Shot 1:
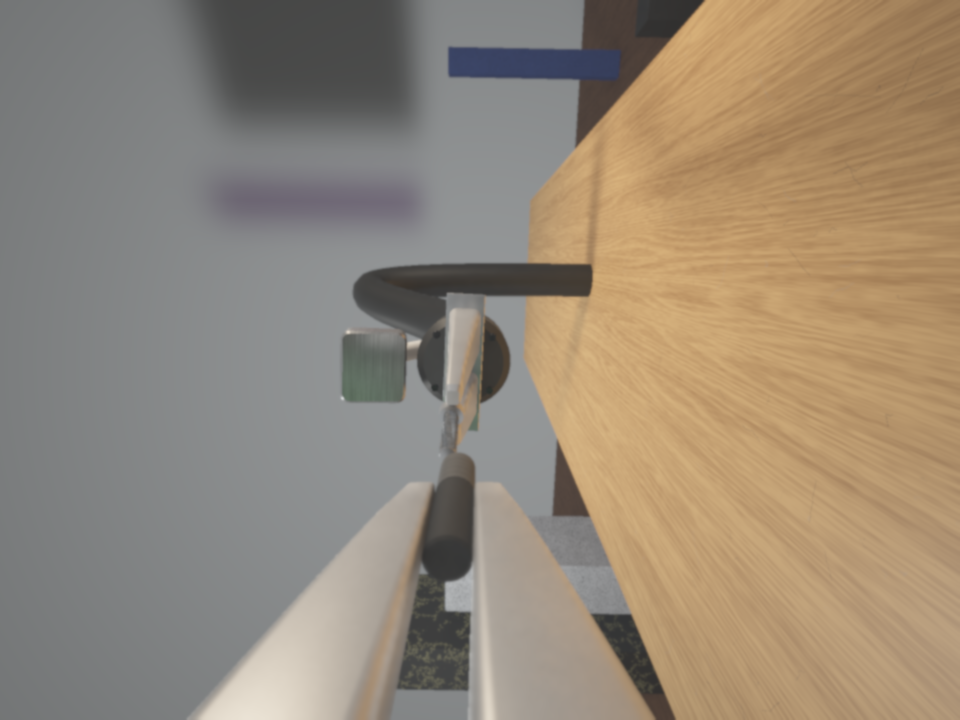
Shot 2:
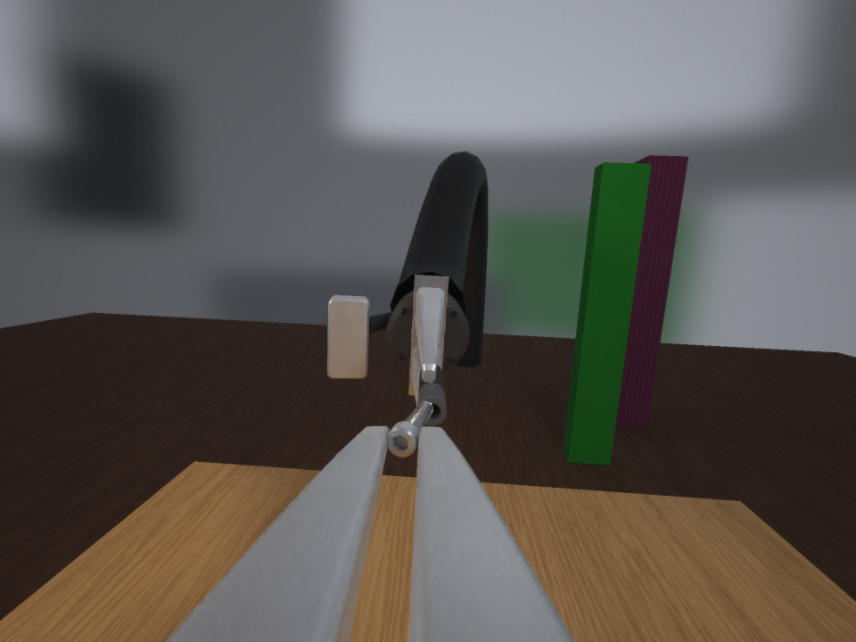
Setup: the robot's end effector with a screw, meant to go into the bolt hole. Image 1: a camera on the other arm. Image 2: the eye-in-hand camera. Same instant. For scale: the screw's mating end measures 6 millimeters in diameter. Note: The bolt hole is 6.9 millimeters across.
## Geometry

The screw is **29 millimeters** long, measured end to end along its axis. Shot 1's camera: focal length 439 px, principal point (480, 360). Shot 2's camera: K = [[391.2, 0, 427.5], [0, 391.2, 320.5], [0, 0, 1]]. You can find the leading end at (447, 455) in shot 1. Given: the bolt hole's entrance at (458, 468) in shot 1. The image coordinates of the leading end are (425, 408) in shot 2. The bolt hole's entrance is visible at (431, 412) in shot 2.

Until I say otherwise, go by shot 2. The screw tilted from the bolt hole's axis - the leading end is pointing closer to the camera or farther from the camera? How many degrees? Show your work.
Leading end at (425, 408)
20 mm back along its center line: (409, 431)
If it were straight, that would be at (425, 433)
The difference has a component of 1.7 px closer to the camera
At about 2.97 px/mm, that's 1.7 / 2.97 = 0.6 mm
Its tail end leans asin(0.6 / 20) = 2° that way, so its leading end points farther from the camera
So: 2 degrees farther
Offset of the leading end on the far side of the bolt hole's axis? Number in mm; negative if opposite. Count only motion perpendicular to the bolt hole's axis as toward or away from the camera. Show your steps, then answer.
Shot 2: leading end at (425, 408), bolt hole at (431, 412)
Shot 1: leading end at (447, 455), bolt hole at (458, 468)
Let g be the gap along the axis, d the offset away from shot 2's camera, and s the offset to the right in shot 2
s ≈ -2.3 mm
In shot 2 it looks -1.4 mm out along the axis: 0.4 g + 0.92 d + 0.02 s = -1.4
In shot 1 it looks -3.9 mm across the axis (right is positive): 1.0 d + 0.05 s = -3.9
Solving: g = 5.3 mm, d = -3.8 mm
So: -3.8
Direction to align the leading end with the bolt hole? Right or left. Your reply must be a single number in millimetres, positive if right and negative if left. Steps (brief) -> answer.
Leading end at (425, 408), bolt hole at (431, 412)
Gap along the axis ≈ 5.3 mm
Pushed straight in, it lands at (425, 402)
Its miss has a component of 6.0 px left
Scale that way ≈ 2.65 px/mm
Offset = 6.0 / 2.65 = 2.3 mm
So: 2.3
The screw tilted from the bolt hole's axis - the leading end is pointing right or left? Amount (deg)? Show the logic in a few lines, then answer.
Leading end at (425, 408)
20 mm back along its center line: (409, 431)
If it were straight, that would be at (425, 433)
The difference has a component of 16.3 px left
At about 3.19 px/mm, that's 16.3 / 3.19 = 5.1 mm
Its tail end leans asin(5.1 / 20) = 15° that way, so its leading end points right
So: 15 degrees right
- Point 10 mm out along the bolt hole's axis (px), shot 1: (459, 456)
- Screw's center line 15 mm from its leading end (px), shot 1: (450, 429)
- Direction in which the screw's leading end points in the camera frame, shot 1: [0.01, 0.42, -0.91]
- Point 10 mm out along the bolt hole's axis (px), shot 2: (432, 423)
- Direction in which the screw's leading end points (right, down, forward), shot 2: [0.26, -0.15, 0.96]
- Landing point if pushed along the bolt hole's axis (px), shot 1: (446, 461)
